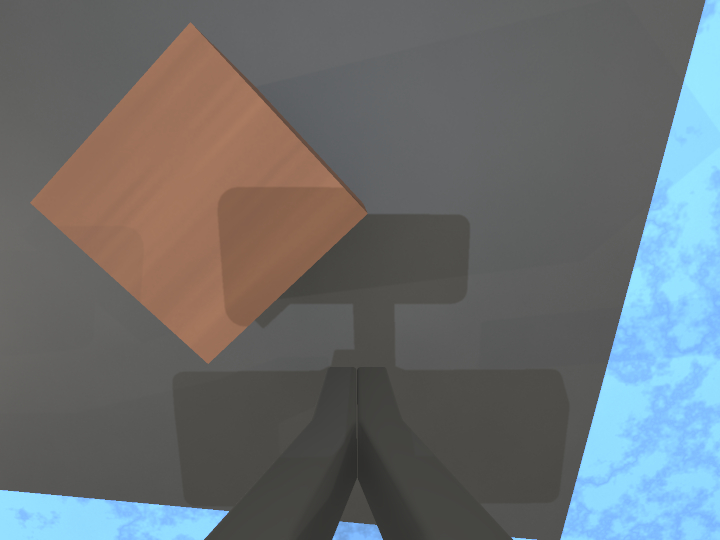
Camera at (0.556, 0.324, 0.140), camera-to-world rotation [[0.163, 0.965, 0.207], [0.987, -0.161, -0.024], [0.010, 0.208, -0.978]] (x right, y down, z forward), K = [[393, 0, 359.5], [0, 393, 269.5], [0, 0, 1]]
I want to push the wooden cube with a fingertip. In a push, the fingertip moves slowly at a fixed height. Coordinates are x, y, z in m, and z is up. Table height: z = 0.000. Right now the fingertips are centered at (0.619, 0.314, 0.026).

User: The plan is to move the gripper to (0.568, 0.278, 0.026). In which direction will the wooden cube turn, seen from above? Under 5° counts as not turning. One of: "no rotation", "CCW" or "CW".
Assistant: CW
